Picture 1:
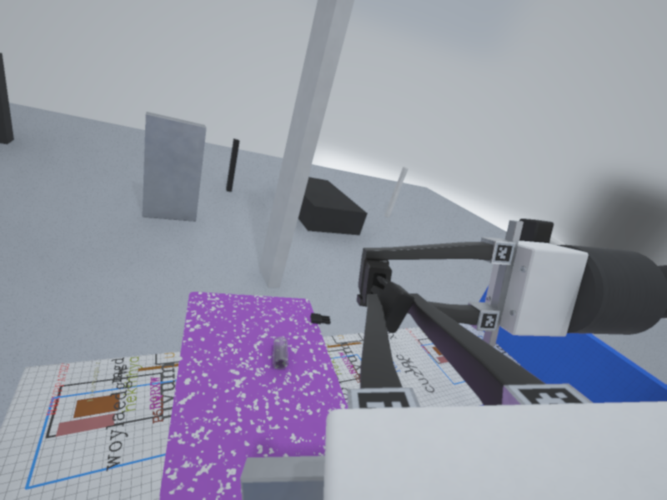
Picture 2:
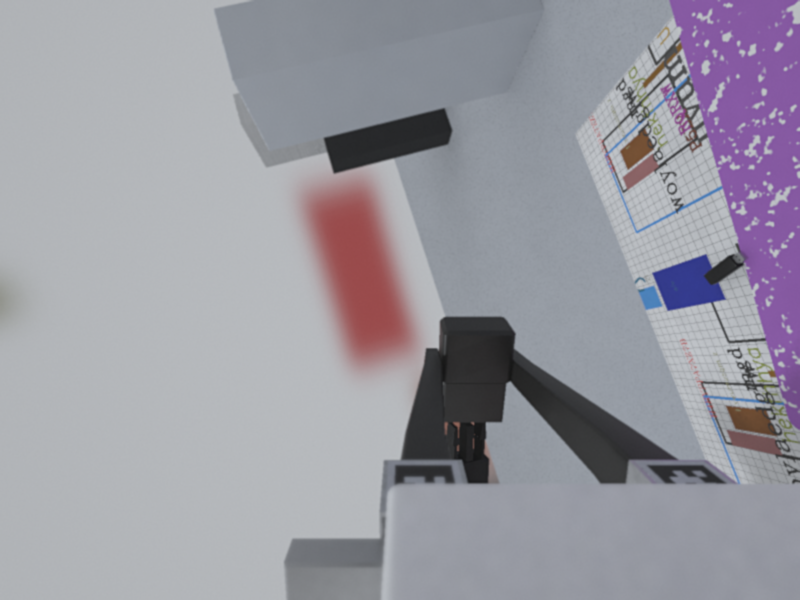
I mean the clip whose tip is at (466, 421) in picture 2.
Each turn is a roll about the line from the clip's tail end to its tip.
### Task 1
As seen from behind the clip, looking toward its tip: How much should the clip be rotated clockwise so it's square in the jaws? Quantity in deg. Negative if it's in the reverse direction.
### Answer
-29
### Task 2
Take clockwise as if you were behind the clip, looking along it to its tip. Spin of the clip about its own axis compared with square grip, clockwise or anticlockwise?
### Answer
clockwise
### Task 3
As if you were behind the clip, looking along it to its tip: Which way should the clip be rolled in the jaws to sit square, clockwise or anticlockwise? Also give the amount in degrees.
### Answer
anticlockwise, 29°
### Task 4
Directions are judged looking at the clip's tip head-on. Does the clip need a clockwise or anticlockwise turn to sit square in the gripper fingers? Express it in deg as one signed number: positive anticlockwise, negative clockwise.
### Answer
-29
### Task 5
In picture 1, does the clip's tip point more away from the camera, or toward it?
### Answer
away
